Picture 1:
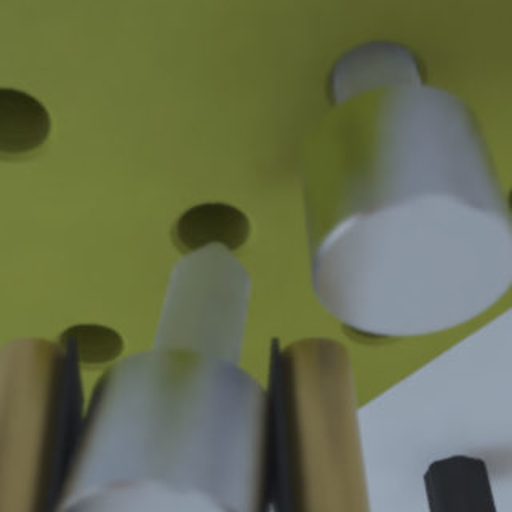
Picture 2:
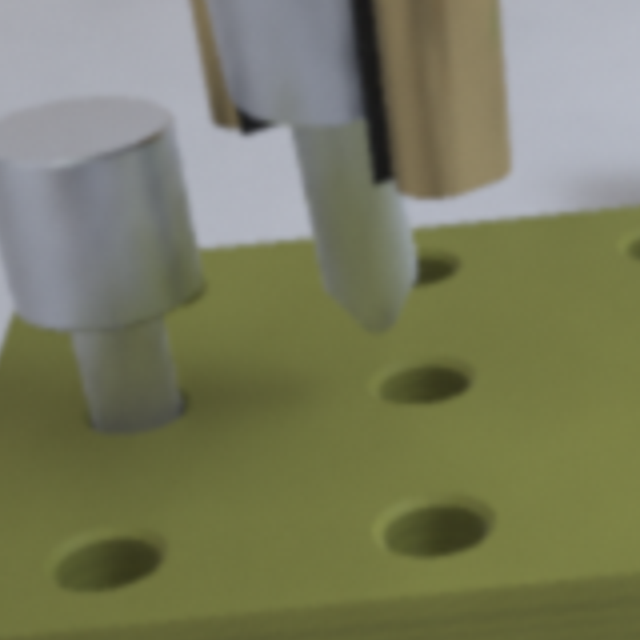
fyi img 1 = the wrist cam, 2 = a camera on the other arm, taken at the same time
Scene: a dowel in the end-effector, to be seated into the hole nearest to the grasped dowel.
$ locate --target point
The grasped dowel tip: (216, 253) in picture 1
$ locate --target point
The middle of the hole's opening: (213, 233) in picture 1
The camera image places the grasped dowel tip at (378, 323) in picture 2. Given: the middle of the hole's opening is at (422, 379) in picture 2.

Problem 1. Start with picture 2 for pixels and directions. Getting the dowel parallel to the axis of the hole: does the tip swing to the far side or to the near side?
Near side
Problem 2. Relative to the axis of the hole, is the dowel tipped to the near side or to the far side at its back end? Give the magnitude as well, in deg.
Near side, 11.2 deg
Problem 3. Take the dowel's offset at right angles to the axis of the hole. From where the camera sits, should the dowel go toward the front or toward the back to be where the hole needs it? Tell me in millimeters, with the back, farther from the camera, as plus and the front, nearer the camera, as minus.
+3.0 mm
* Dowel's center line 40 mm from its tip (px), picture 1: (174, 463)
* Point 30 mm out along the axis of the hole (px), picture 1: (215, 388)
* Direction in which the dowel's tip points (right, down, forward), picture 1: [0.13, -0.60, 0.79]
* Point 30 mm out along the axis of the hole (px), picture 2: (395, 143)
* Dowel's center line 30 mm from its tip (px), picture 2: (336, 94)
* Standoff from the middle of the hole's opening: 9.4 mm
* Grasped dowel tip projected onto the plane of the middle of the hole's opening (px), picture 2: (387, 393)
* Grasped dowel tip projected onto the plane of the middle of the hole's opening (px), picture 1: (215, 208)
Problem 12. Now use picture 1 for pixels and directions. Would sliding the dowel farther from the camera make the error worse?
No
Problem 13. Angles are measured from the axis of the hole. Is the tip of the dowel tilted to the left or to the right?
The tip is tilted to the right.
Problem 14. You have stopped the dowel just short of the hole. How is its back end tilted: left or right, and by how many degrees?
Left, 7.5°
